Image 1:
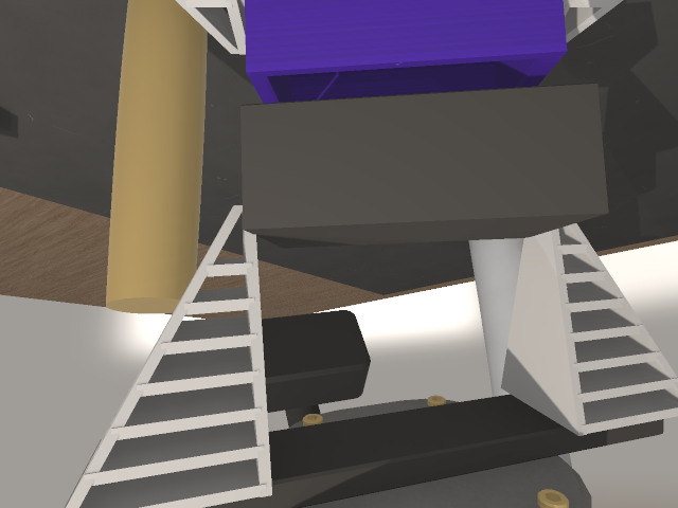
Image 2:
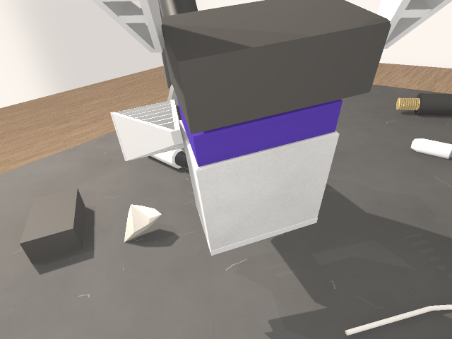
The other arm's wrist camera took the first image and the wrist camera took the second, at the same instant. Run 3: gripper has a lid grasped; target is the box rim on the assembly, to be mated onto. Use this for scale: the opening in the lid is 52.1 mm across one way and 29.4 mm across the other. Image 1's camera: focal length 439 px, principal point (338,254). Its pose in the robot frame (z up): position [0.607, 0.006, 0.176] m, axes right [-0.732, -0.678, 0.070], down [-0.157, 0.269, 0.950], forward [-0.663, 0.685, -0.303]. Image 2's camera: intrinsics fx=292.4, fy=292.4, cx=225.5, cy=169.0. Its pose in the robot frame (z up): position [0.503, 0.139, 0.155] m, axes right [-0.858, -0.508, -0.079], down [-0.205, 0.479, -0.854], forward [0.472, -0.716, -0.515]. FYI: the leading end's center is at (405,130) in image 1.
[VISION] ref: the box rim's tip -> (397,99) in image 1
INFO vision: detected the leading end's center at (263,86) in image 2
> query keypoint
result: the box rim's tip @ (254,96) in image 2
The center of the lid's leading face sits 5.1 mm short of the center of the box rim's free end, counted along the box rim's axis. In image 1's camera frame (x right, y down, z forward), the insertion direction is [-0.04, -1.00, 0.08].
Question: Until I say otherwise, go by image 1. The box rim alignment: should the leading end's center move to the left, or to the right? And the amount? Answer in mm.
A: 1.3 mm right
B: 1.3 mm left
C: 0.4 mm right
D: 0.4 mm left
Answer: B
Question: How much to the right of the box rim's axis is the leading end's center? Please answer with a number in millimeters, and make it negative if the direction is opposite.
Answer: 1.3
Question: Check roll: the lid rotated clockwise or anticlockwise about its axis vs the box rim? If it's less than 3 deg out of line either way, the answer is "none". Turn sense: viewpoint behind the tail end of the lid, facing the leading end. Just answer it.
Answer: none
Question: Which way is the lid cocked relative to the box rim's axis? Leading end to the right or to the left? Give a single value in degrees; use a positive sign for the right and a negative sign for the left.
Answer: 0
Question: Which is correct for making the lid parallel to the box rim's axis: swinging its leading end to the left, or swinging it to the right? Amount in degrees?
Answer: 0 deg
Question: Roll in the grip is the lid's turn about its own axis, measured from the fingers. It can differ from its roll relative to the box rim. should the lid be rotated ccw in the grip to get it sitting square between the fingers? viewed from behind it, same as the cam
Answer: no
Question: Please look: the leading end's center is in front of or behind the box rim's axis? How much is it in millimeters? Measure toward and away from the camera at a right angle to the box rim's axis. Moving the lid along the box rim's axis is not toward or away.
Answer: 3.2 mm behind
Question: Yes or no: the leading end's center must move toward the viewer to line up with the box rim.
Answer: yes
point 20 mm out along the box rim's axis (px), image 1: (401,202)
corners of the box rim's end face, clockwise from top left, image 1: (246,72), (567,51), (508,120), (280,133)
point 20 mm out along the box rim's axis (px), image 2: (255,37)
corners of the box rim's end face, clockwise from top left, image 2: (175,92), (301,65), (342,100), (193,136)
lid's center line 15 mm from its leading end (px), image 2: (264,40)
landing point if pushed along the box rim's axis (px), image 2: (262,99)
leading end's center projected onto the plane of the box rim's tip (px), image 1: (404,105)
